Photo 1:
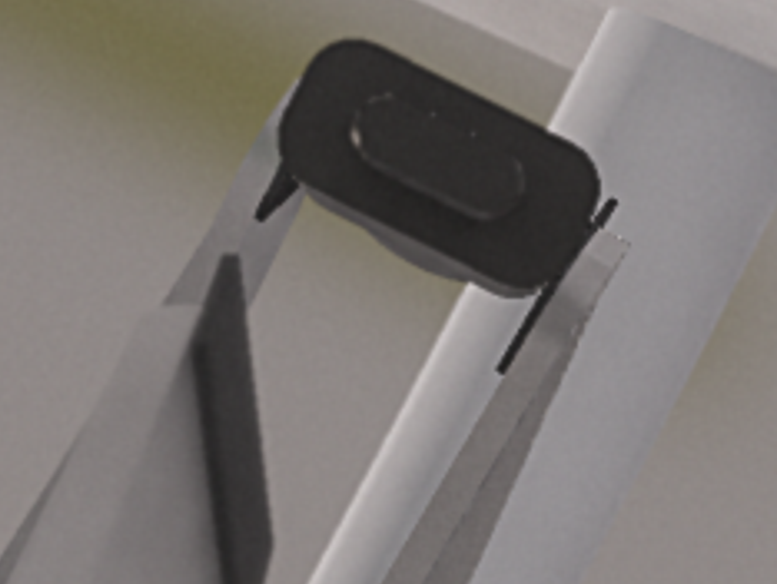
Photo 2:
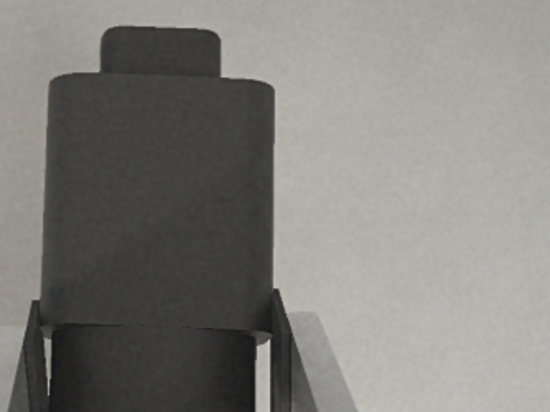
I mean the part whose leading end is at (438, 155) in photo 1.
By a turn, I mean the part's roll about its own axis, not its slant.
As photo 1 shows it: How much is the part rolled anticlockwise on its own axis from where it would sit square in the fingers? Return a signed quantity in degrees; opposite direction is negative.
5
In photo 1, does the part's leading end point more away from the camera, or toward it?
toward
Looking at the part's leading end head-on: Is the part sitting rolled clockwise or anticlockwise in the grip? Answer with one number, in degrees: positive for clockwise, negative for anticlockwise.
-5
